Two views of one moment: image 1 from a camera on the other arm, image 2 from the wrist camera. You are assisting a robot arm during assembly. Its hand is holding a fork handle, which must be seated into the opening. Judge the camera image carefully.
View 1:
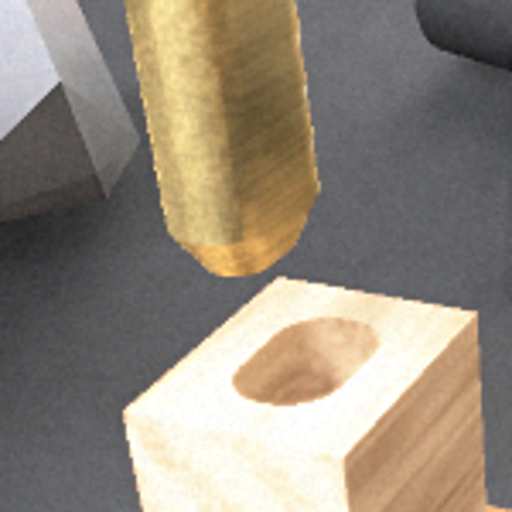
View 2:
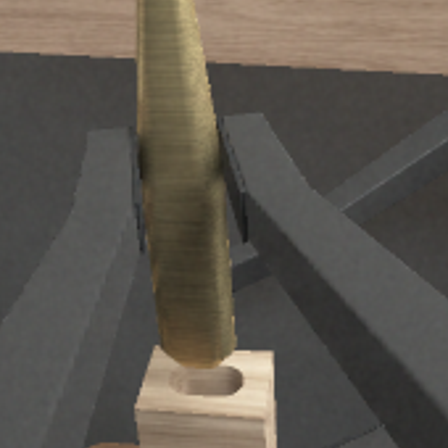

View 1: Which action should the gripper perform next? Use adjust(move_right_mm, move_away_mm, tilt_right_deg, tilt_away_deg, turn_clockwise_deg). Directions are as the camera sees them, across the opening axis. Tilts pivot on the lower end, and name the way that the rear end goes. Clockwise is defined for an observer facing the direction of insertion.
adjust(3.5, -2.3, 1, -1, -3)
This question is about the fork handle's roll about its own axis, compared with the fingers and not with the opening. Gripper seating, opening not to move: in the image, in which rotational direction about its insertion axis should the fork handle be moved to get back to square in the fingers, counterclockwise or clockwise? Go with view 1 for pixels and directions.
Counterclockwise
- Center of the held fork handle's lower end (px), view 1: [251, 253]
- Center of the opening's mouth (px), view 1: [307, 360]
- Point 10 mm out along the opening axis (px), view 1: [294, 250]
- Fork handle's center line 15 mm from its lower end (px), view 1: [223, 71]
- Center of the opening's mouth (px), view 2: [206, 379]
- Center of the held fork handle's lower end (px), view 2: [199, 359]
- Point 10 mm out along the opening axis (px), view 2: [202, 342]
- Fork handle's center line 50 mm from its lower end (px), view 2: [177, 140]
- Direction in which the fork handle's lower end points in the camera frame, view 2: [0.10, 0.87, 0.48]
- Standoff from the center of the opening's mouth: 9.0 mm
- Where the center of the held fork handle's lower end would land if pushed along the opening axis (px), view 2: [202, 393]
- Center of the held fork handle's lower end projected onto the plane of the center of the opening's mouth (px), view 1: [265, 351]
